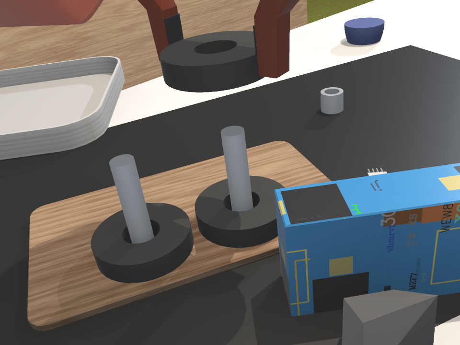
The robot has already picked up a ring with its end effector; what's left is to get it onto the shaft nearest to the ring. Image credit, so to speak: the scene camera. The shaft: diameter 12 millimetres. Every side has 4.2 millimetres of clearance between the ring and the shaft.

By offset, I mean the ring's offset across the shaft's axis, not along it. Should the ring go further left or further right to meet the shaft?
right

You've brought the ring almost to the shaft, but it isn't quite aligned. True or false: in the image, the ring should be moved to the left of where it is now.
False

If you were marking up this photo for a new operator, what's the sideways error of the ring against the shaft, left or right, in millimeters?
Left, 2.7 mm
